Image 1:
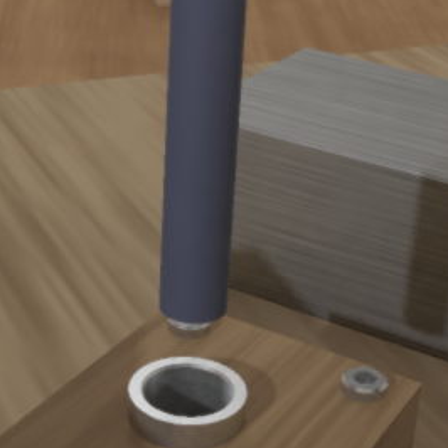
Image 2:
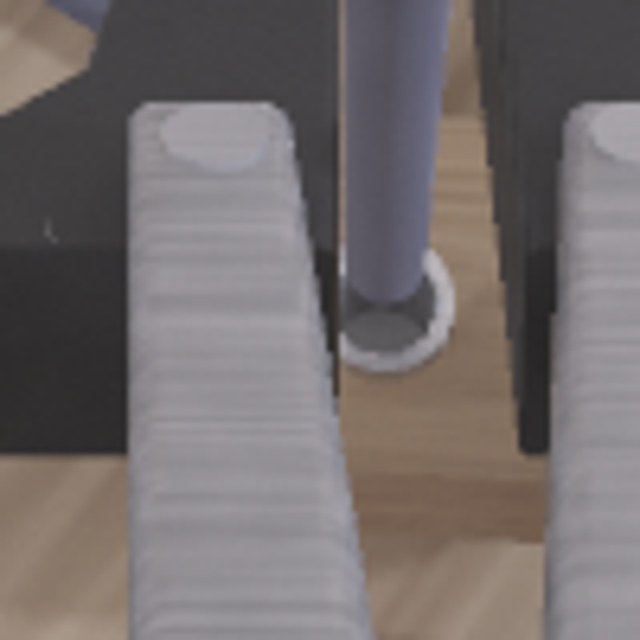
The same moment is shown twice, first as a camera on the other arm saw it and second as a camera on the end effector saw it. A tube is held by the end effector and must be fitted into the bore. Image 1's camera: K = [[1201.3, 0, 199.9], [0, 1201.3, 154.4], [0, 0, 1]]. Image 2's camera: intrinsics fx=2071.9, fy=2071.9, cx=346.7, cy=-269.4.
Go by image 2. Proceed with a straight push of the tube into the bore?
Yes. It's lined up and straight, so guide it straight in.
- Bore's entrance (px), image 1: [187, 389]
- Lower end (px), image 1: [193, 306]
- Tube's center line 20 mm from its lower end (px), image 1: [201, 141]
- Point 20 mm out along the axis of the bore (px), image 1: [196, 235]
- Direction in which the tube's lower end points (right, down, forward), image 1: [-0.05, 0.92, 0.39]
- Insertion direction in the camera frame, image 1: [-0.05, 0.92, 0.39]
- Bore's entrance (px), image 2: [384, 300]
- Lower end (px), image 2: [384, 262]
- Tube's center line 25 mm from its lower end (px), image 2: [389, 163]
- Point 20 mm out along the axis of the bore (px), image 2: [387, 229]
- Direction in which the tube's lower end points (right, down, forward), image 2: [0.00, 0.54, 0.84]
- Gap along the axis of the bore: 11.0 mm
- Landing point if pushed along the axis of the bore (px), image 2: [383, 299]
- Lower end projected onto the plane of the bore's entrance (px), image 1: [188, 389]
